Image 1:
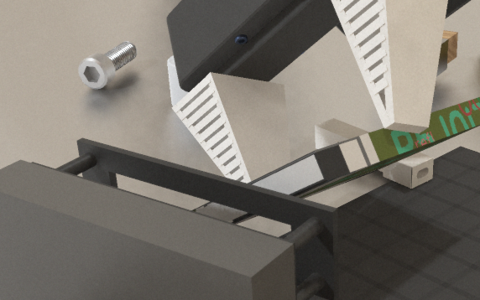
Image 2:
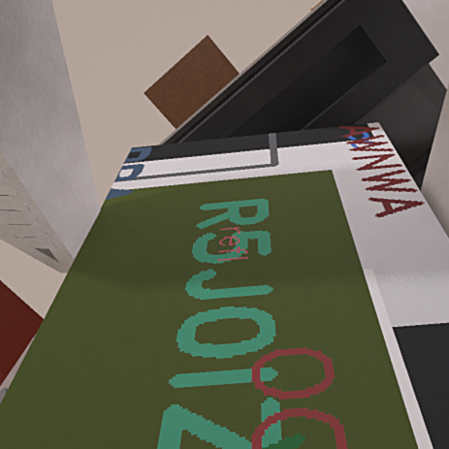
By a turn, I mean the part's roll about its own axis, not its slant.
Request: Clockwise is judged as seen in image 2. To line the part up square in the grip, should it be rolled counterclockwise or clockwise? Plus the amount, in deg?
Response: clockwise, 7°

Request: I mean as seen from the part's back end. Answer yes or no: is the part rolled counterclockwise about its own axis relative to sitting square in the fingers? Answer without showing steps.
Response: yes

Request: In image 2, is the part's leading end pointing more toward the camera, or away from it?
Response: away
